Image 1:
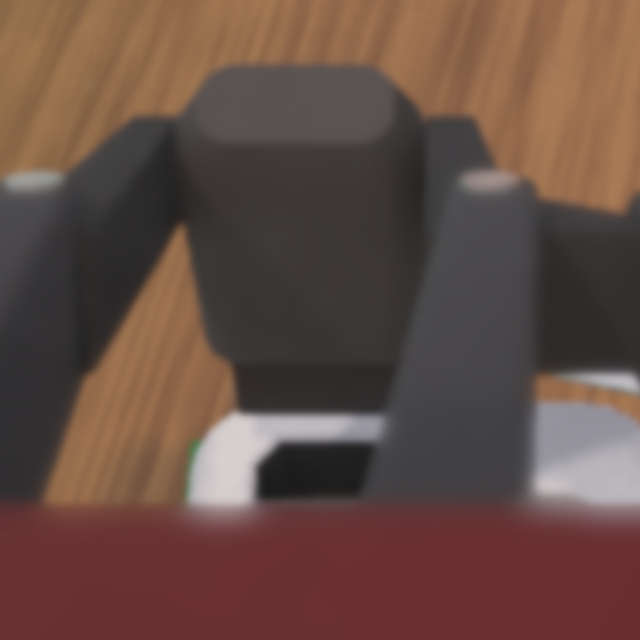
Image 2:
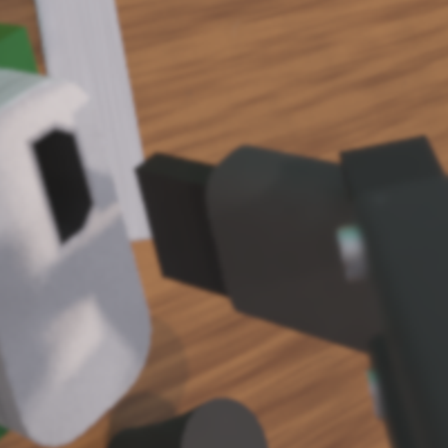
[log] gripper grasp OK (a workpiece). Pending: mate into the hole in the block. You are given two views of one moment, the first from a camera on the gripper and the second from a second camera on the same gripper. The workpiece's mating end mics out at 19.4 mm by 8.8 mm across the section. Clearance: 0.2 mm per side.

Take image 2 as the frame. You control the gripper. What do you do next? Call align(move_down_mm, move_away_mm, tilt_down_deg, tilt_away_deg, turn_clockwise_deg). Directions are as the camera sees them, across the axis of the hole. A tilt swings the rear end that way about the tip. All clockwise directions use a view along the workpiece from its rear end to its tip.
align(-0.1, 0.1, 0, 0, 0)
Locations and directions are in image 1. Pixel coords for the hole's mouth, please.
[330, 472]
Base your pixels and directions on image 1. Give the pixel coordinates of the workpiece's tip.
[321, 385]
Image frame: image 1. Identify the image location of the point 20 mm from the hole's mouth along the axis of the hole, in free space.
[323, 396]
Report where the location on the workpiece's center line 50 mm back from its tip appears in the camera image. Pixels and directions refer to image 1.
[298, 131]
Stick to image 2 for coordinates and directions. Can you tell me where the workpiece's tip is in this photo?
[164, 208]
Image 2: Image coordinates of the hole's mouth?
[65, 182]
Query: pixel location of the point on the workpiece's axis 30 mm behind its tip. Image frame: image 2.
[326, 250]
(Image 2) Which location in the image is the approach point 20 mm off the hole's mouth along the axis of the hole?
[152, 204]
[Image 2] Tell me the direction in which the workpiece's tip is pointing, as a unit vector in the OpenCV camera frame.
[-0.73, -0.06, 0.68]
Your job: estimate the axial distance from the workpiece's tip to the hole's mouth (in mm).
22.9 mm
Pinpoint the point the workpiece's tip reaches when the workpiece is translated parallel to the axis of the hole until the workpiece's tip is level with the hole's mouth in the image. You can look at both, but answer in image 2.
[64, 182]
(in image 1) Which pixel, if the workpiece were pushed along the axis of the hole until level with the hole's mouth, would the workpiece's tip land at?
[330, 473]
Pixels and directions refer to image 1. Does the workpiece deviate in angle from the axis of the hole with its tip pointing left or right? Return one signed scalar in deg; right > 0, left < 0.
-0.1
